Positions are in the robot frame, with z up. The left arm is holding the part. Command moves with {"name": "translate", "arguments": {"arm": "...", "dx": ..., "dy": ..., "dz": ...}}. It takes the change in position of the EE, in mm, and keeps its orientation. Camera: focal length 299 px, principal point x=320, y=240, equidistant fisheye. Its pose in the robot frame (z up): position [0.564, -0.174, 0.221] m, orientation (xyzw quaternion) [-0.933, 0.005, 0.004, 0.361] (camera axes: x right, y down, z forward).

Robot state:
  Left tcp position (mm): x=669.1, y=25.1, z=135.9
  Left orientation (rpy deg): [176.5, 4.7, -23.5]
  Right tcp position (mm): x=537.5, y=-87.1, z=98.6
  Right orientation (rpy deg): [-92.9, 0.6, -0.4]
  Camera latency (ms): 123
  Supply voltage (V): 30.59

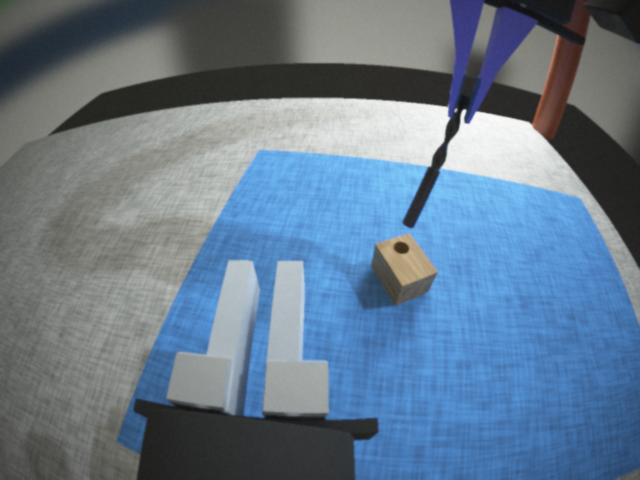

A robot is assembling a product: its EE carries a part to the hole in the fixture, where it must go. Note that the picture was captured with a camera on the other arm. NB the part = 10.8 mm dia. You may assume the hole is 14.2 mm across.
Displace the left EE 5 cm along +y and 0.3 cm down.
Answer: {"name": "translate", "arguments": {"arm": "left", "dx": 0.0, "dy": 50.0, "dz": -3.0}}
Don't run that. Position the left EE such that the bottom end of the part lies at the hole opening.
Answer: {"name": "translate", "arguments": {"arm": "left", "dx": -2.3, "dy": -5.5, "dz": -20.8}}
